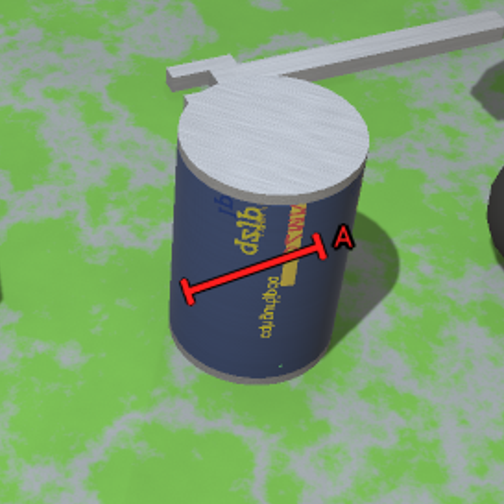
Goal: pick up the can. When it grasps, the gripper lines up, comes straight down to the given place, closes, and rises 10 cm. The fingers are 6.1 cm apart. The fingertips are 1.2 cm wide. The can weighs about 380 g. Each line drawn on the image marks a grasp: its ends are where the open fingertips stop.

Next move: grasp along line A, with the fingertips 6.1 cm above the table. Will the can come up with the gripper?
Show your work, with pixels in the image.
Open fingertips: [187, 291] and [319, 246]
Way in: a finger hits the can at [327, 144].
Answer: No
